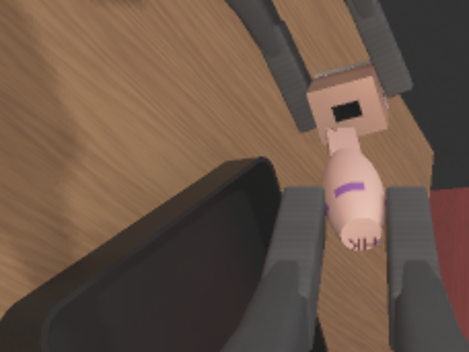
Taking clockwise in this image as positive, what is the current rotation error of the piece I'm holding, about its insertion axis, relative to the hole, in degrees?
+16°
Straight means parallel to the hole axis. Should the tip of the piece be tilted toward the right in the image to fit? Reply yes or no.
yes
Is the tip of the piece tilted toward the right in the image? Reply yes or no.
no
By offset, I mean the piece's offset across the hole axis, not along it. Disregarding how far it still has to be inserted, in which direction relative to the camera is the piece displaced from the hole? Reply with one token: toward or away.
away
